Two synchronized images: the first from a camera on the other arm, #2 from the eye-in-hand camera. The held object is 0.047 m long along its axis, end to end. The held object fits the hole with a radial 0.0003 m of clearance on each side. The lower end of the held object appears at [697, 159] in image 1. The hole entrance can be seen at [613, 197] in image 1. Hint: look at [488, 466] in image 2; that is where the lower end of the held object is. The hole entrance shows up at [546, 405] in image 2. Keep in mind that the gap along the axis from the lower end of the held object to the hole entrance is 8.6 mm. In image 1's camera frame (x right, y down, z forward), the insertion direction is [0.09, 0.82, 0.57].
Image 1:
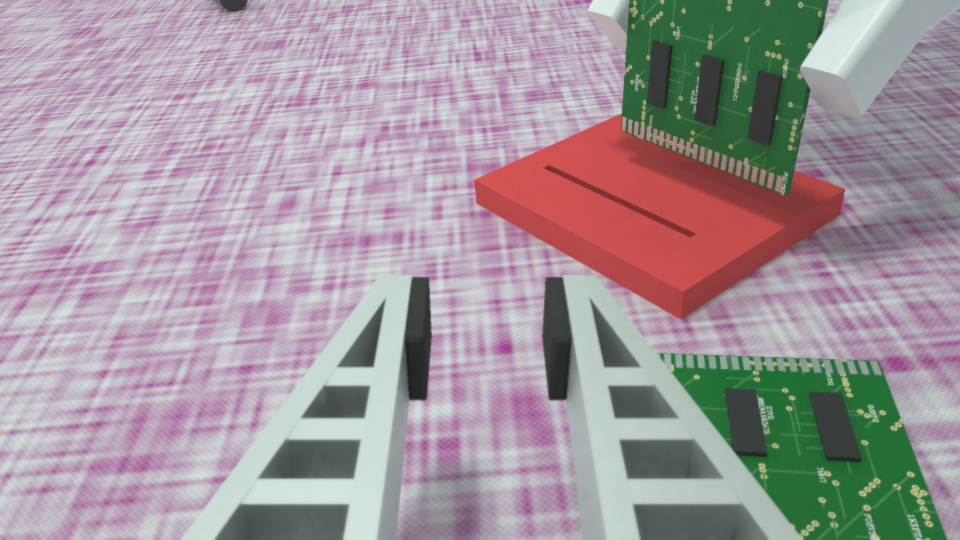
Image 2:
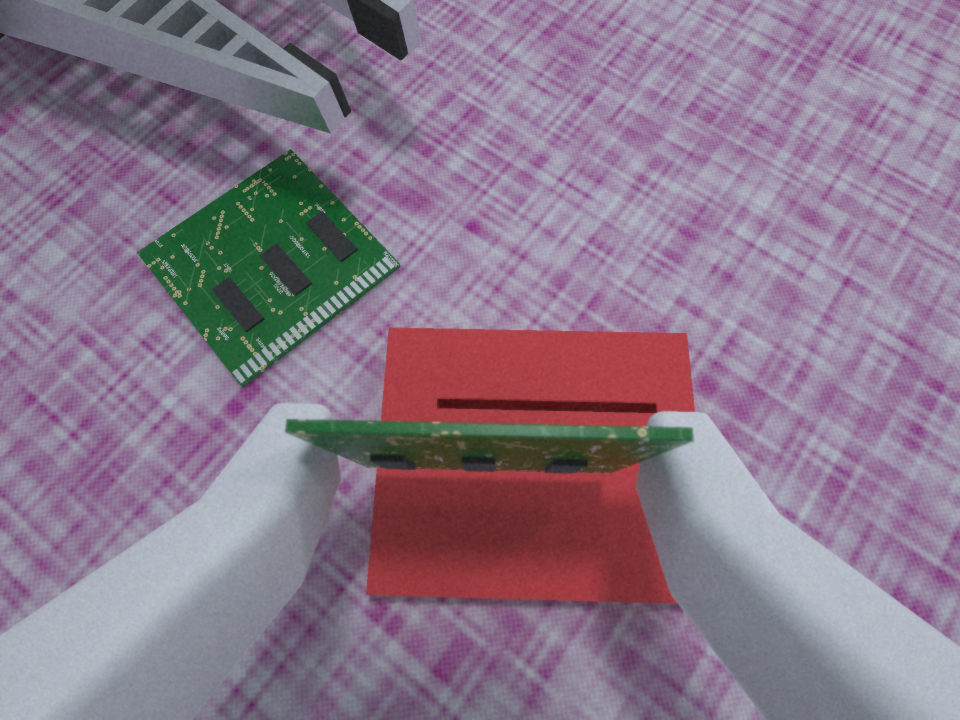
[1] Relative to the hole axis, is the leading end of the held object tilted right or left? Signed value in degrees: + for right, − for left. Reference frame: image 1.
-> -3
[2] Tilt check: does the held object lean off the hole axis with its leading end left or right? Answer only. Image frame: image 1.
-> Left
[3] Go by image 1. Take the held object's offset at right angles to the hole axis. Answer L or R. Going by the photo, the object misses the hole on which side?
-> R
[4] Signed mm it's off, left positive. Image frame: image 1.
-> -18.9 mm
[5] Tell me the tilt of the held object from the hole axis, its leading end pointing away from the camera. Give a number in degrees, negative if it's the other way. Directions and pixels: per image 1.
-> -3
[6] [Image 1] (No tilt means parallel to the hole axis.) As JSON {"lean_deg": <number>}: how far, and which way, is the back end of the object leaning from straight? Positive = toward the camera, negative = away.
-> {"lean_deg": -3}
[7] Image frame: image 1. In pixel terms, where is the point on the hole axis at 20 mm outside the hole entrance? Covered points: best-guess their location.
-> [614, 119]
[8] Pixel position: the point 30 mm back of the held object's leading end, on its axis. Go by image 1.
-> [714, 29]
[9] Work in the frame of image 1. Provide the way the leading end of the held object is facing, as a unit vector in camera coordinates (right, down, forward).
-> [0.03, 0.84, 0.54]
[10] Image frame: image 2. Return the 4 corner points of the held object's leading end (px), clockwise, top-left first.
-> [370, 459], [608, 465], [608, 473], [370, 468]
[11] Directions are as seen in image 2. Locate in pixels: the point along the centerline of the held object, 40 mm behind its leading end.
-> [487, 437]
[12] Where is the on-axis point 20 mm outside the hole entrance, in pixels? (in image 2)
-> [557, 377]
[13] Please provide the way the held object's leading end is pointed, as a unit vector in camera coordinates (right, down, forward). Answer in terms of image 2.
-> [0.02, 0.27, 0.96]
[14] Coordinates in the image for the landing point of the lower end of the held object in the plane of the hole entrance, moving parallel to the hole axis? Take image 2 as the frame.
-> [488, 472]
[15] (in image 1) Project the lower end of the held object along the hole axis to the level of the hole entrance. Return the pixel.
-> [695, 192]
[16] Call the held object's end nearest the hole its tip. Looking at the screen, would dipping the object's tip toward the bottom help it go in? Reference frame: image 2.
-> Yes
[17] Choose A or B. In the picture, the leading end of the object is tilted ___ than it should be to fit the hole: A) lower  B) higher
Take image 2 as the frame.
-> B
